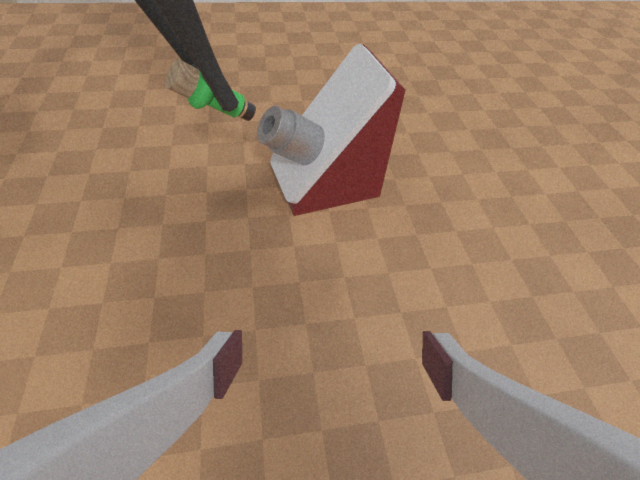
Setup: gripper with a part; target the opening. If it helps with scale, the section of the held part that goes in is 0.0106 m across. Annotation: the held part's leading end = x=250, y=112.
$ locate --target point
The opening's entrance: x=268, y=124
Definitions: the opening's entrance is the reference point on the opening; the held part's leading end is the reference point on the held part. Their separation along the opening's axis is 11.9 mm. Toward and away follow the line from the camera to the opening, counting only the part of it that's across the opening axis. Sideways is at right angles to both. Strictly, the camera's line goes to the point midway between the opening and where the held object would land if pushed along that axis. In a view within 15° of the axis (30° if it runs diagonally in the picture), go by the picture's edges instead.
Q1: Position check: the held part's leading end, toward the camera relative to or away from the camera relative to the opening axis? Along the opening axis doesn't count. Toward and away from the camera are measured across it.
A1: away
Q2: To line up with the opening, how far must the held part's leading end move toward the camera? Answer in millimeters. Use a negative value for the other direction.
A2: 3.5
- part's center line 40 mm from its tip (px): x=187, y=81
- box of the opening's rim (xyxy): [262, 115, 274, 134]
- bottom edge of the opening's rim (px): x=264, y=133
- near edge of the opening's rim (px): x=273, y=127
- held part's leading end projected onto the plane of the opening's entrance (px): x=267, y=120
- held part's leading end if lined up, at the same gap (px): x=252, y=116
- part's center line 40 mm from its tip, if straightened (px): x=187, y=81
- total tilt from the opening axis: 0°
